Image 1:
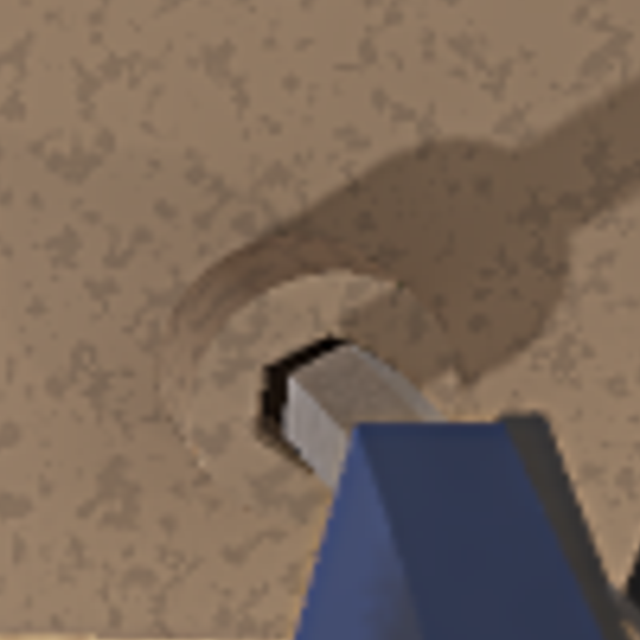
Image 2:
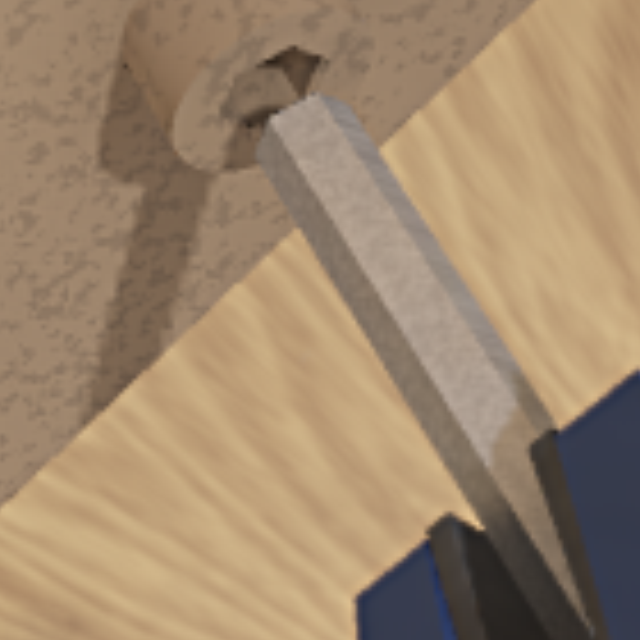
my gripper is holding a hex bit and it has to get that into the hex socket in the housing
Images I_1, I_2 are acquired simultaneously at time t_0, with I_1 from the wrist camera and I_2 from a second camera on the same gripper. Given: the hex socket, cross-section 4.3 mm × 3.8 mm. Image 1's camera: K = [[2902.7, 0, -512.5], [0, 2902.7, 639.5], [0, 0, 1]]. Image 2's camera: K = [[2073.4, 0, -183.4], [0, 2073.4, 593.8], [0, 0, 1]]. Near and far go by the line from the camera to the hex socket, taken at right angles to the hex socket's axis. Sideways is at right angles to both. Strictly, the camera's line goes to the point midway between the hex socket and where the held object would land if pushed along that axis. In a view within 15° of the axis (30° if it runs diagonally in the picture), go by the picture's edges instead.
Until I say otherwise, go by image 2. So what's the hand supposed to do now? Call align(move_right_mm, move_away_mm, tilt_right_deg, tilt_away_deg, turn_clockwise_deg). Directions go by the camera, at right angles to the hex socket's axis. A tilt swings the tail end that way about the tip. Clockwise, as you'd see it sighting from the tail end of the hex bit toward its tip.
align(-0.2, -0.5, 0, 0, 2)
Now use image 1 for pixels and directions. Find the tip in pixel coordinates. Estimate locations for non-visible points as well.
[339, 401]
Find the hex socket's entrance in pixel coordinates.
[323, 401]
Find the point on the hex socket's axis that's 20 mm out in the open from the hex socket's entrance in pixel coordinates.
[532, 631]
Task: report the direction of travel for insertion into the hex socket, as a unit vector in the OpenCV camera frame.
[0.00, -0.37, 0.93]
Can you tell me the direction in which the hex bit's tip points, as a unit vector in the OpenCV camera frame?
[0.00, -0.37, 0.93]
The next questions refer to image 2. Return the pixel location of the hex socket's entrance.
[272, 93]
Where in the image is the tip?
[297, 125]
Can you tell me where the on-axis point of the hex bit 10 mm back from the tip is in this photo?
[420, 319]
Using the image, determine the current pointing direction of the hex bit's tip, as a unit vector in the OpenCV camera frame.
[-0.34, -0.81, 0.47]
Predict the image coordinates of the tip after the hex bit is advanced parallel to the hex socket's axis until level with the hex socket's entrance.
[279, 96]
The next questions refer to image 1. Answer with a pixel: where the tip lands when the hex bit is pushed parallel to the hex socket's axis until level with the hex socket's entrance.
[326, 386]
